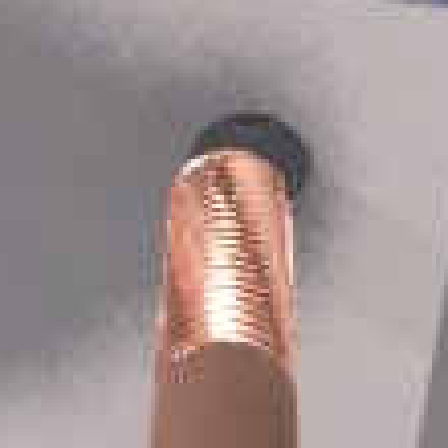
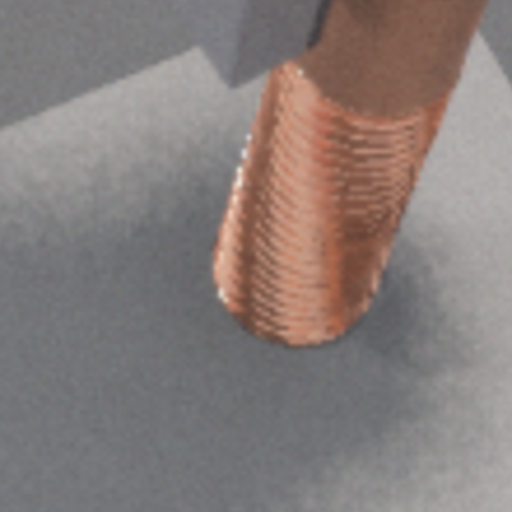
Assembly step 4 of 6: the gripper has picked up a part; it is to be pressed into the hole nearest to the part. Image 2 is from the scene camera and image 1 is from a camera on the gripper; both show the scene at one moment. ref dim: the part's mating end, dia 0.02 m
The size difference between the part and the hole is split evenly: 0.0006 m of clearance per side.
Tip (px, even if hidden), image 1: (229, 202)
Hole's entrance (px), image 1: (250, 171)
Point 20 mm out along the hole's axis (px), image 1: (251, 222)
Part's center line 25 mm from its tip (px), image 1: (228, 270)
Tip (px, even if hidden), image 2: (293, 273)
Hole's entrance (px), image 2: (298, 268)
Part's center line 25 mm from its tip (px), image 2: (323, 187)
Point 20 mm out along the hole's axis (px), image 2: (321, 201)
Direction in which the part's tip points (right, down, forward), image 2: [-0.13, 0.45, 0.88]
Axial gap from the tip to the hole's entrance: 7 mm
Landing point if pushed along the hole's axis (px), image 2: (284, 297)
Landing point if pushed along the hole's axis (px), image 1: (230, 184)
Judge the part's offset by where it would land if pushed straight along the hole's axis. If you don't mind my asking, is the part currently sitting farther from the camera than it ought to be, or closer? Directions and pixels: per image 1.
farther
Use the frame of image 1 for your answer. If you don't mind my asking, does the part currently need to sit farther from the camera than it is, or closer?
closer
